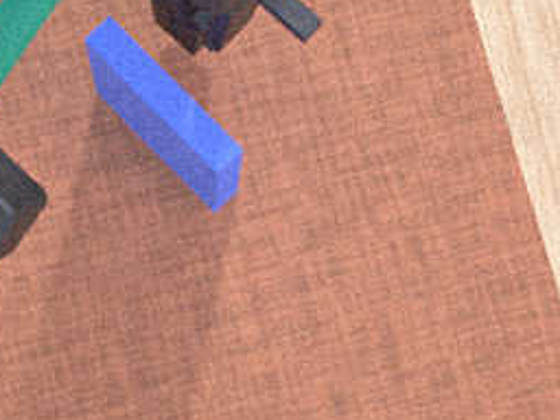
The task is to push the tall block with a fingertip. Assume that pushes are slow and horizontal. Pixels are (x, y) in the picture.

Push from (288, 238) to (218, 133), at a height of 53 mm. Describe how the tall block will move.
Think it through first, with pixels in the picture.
In the picture, it goes mostly up.
The center of mass is at (165, 119). Projected to the push's height, it's at (164, 112).
The push's line passes right of the center of mass.
Pushing up, right of the center of mass, turns it counterclockwise.
Answer: It slides, and turns counterclockwise by about 5° (seen from above).
